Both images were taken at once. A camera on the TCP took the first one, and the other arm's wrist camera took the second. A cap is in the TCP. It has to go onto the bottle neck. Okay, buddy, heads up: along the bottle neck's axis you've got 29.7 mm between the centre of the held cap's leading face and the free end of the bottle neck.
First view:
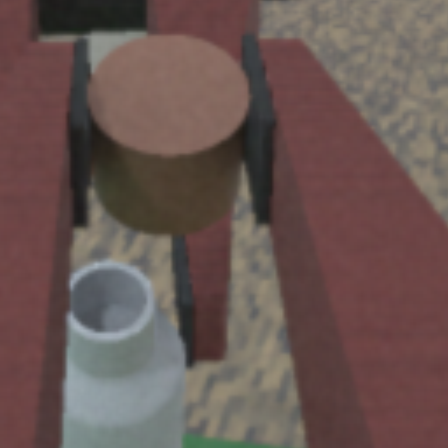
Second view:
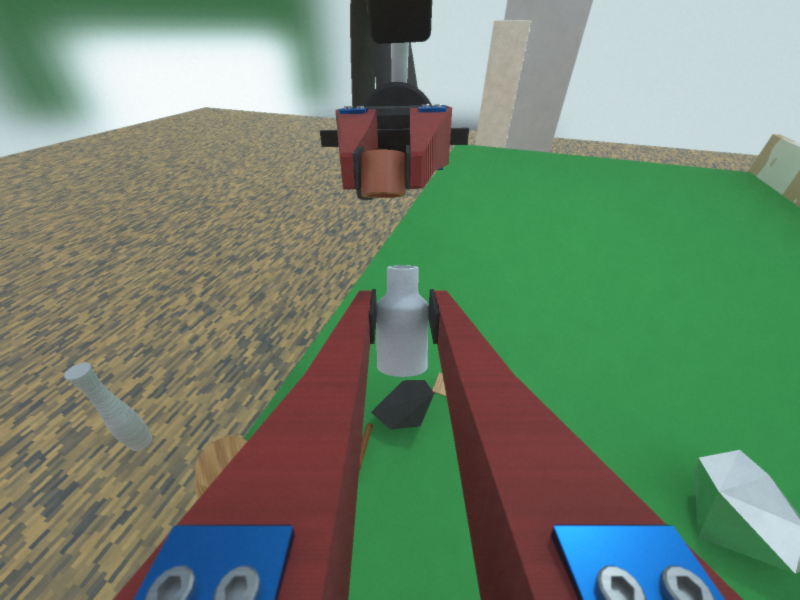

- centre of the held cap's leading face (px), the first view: [166, 176]
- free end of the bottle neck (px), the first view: [107, 299]
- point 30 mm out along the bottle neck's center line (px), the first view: [101, 168]
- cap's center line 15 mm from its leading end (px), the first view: [168, 97]
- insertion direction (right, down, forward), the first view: [0.01, 0.67, 0.74]
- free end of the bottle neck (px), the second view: [402, 267]
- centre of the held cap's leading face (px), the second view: [383, 195]
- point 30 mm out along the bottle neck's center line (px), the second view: [403, 194]
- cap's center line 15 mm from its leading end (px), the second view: [383, 157]
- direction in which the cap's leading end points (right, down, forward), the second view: [0.00, 0.98, 0.20]
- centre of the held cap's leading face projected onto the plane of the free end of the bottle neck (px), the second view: [384, 266]
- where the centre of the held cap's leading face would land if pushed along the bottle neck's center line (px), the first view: [164, 306]

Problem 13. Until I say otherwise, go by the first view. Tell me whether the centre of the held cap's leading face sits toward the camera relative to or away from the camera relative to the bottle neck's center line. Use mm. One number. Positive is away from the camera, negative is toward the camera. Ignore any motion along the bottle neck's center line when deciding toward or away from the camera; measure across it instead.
-1.3

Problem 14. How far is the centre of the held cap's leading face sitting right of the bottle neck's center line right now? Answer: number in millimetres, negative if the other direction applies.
+8.2
